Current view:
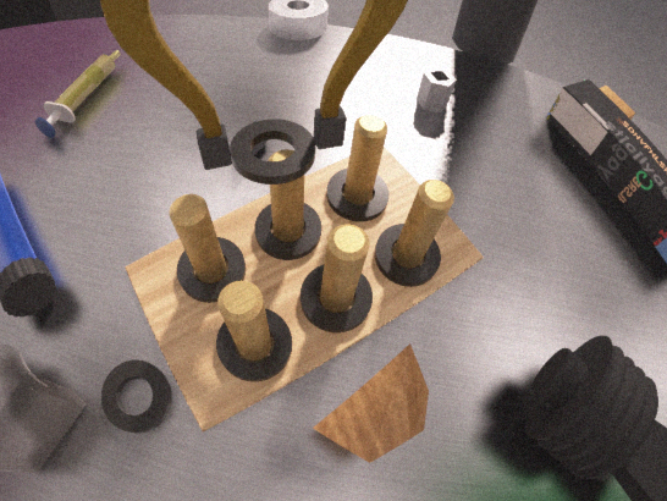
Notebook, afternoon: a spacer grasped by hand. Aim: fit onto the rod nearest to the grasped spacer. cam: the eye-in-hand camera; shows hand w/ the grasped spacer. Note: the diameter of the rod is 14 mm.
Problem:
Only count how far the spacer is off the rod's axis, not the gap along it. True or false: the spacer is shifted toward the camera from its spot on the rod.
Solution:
False

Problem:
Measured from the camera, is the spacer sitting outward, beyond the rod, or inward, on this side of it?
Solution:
Outward

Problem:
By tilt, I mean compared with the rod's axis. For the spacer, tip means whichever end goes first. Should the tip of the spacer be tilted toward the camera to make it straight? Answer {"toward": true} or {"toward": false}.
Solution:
{"toward": false}

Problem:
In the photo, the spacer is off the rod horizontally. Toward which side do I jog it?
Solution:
The right side

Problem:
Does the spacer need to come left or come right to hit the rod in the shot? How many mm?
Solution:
Right, 4.7 mm

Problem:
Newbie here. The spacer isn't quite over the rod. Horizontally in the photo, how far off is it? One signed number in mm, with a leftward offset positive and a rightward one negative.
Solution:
+4.7 mm
